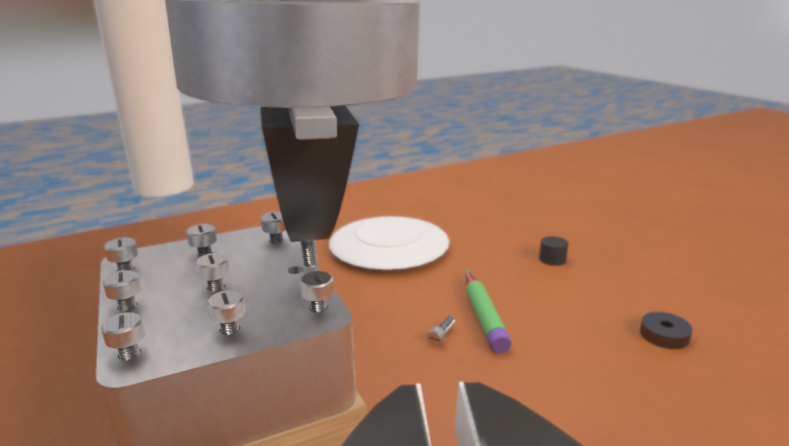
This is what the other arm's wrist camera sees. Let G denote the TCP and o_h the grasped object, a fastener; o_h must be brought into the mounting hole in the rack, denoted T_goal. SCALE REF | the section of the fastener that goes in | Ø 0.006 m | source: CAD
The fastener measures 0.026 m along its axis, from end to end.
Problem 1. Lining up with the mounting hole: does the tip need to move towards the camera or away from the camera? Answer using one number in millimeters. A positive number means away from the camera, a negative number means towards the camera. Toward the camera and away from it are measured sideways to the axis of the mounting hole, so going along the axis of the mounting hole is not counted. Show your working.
Tip at (310,264), mounting hole at (295,270)
Gap along the axis ≈ 1.8 mm
Pushed straight in, it lands at (311,268)
Its miss has a component of 0.2 px away from the camera
Scale that way ≈ 1.17 px/mm
Offset = 0.2 / 1.17 = 0.2 mm
Answer: -0.2
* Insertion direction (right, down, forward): [0.01, 0.91, 0.41]
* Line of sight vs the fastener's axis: 58°
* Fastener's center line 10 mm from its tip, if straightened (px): (308,241)
